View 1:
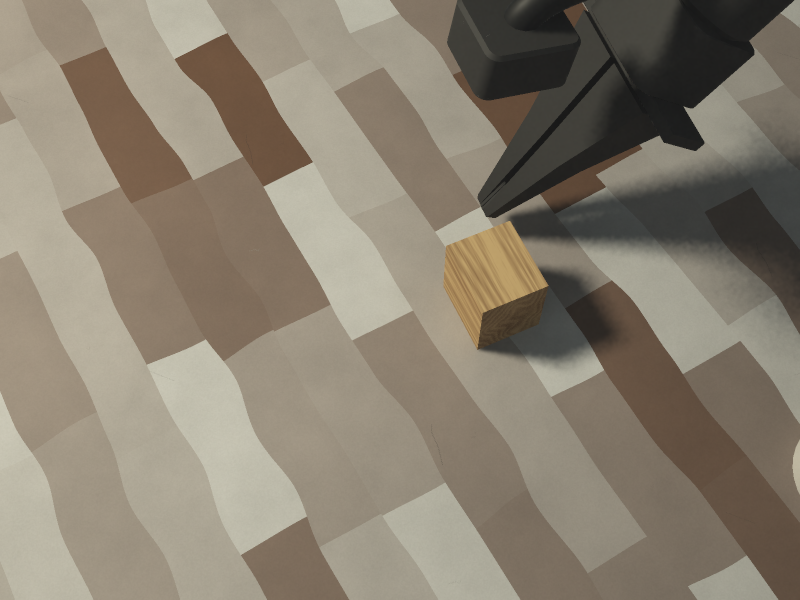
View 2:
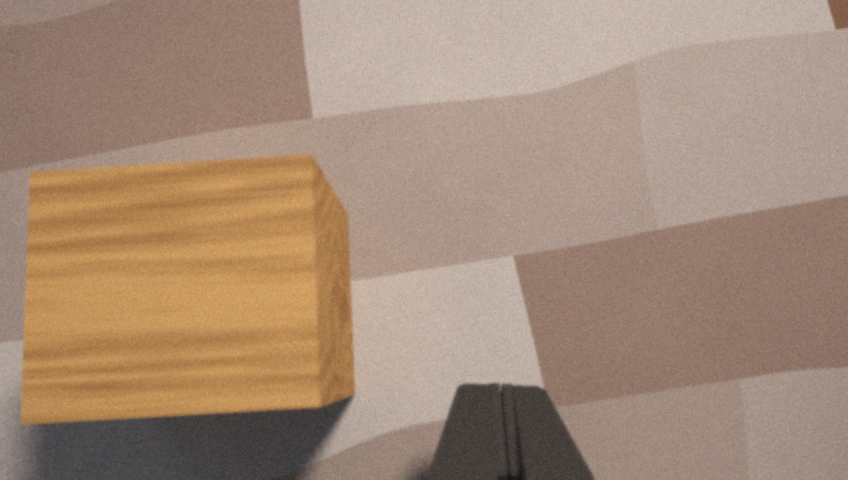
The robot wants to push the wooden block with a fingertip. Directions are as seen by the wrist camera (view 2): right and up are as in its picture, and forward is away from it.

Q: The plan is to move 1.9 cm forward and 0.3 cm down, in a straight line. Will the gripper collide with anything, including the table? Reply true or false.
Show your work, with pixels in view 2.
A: Path of the gripper's tip: (499, 395) to (490, 391)
Height above the table: 1.4 cm to -0.4 cm
After 1.3 cm, a finger hits the table at (489, 403).
Answer: true

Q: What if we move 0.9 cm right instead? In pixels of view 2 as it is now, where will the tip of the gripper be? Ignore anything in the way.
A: (555, 395)

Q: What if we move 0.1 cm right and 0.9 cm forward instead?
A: (500, 384)

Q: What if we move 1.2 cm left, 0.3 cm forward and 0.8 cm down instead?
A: (425, 439)
